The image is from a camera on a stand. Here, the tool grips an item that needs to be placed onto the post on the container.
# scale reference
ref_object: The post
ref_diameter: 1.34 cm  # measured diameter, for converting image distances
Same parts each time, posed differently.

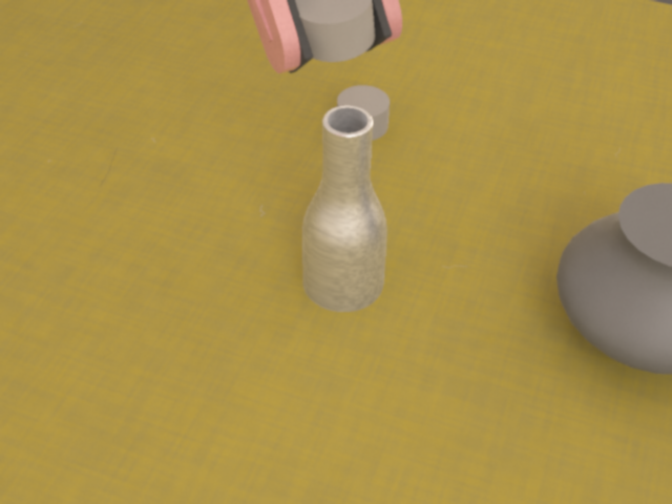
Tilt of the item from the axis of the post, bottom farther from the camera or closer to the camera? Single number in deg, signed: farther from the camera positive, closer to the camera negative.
3

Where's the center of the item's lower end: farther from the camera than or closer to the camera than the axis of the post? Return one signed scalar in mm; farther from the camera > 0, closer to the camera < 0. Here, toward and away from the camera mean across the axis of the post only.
3.1

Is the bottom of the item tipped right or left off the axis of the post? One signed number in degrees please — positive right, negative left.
6

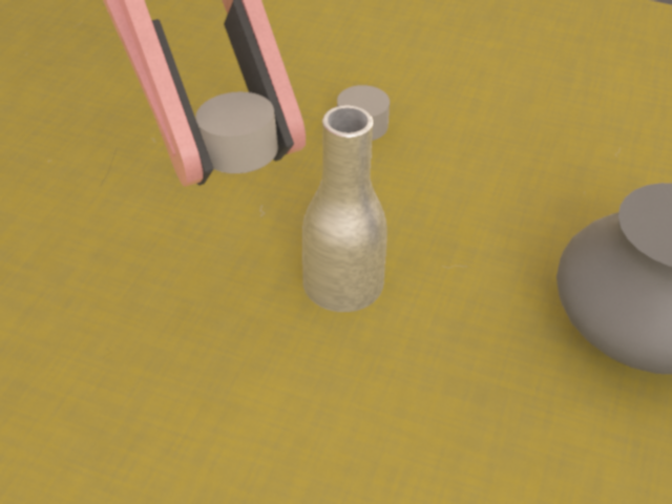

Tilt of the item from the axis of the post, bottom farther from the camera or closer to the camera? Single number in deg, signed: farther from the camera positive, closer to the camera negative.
-4

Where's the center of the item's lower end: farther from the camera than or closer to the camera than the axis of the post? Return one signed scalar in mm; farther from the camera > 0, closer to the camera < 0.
-14.6

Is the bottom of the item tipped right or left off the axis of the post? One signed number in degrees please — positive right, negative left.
3

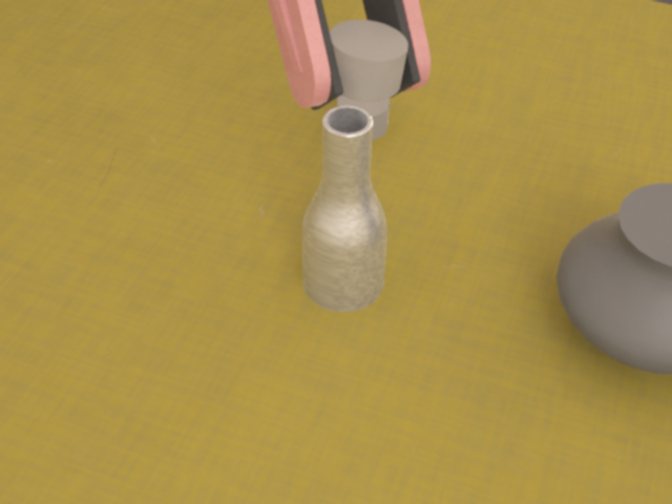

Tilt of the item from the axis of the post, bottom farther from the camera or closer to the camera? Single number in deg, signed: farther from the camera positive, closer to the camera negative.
-4

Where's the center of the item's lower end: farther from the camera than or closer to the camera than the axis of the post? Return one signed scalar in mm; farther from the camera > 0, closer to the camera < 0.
-7.0

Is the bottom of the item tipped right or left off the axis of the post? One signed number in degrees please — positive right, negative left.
-6

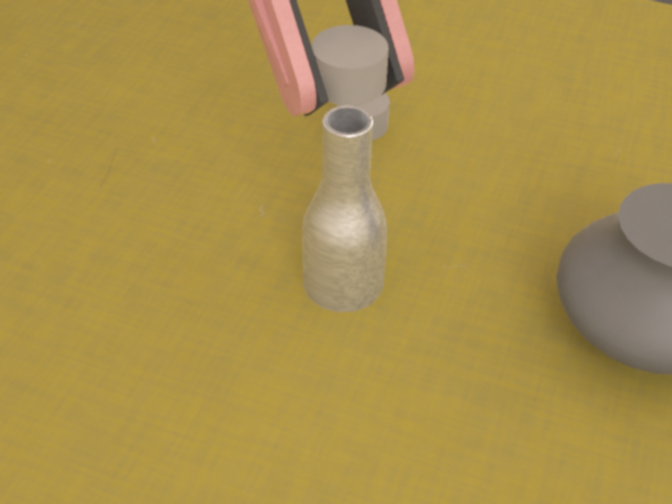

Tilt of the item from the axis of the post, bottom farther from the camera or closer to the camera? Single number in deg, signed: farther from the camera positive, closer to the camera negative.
0

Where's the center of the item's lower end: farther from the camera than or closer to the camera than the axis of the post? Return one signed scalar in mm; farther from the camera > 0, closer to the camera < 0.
0.0

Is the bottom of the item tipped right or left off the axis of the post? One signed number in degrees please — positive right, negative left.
0

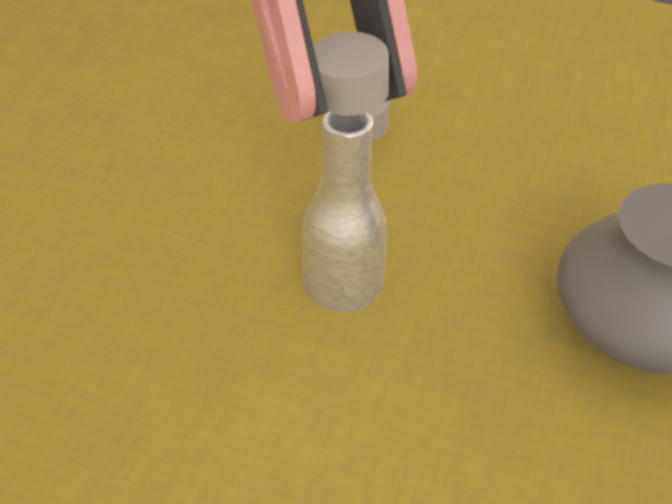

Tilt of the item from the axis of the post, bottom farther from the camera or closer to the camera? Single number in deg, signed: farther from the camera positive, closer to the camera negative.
2

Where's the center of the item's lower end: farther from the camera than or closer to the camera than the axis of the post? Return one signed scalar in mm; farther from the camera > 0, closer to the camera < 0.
-7.1

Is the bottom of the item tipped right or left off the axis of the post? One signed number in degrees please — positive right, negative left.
3

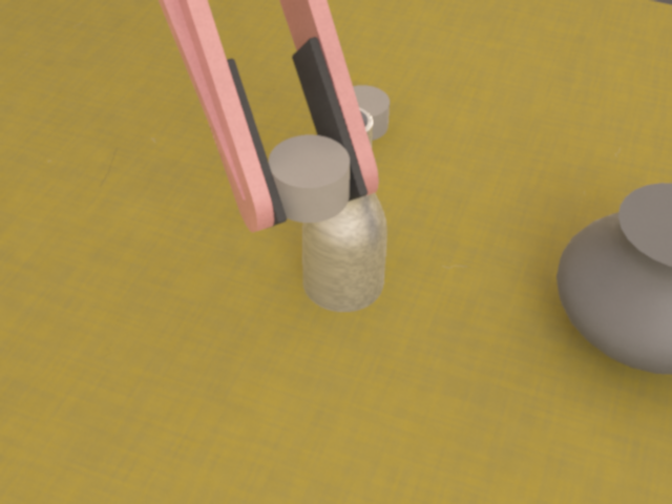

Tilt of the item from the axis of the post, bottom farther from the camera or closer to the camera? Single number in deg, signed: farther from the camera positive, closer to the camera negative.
0

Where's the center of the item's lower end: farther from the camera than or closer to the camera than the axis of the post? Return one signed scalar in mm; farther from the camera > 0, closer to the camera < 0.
-30.7

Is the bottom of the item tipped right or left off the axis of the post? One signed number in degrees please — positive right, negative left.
1

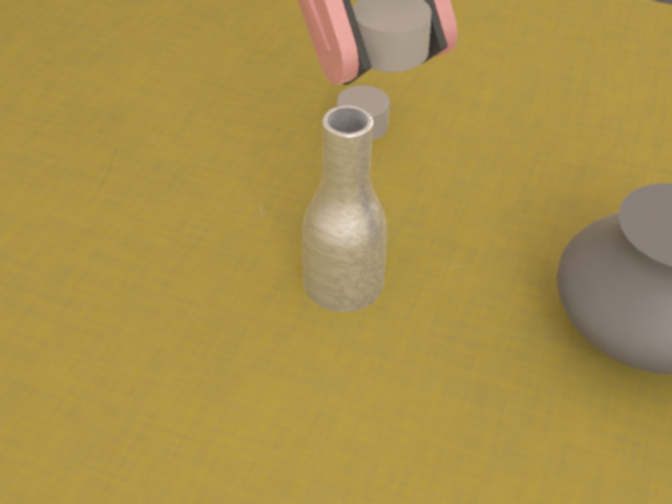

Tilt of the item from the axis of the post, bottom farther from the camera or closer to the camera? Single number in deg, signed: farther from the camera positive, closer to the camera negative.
-1

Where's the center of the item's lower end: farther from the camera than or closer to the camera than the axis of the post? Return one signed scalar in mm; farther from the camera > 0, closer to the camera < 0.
1.0

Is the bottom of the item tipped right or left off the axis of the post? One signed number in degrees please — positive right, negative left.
1
